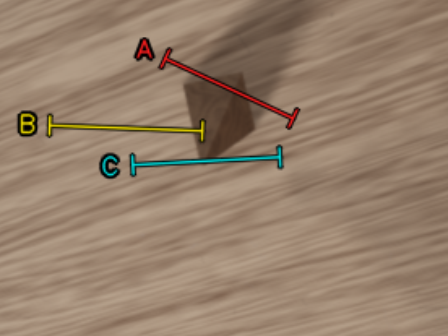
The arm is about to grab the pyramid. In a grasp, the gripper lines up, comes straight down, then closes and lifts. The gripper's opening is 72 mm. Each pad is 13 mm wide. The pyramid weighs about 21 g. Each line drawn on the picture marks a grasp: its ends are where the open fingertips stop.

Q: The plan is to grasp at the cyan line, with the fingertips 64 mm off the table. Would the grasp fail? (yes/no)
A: no
